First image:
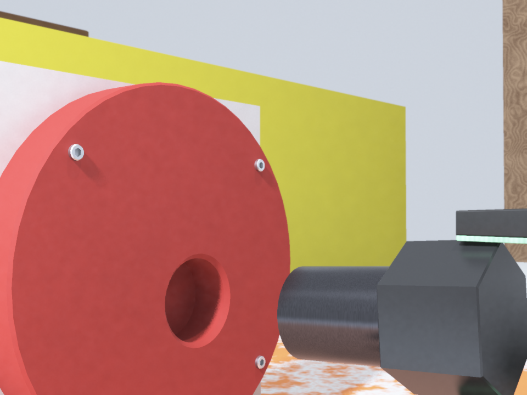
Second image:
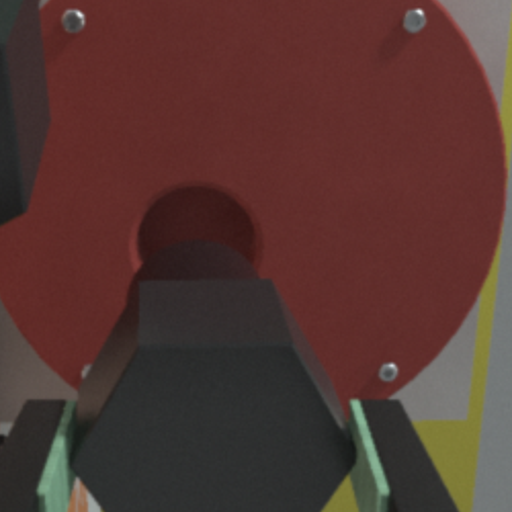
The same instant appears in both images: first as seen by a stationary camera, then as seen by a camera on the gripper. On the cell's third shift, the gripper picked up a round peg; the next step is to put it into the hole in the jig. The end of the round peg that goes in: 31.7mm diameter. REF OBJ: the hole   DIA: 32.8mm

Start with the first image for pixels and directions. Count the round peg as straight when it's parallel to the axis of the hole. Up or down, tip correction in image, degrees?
Up 3°
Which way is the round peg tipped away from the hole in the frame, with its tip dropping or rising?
dropping
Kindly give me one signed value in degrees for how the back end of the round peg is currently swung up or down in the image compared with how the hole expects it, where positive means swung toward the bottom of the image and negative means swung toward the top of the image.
-3°
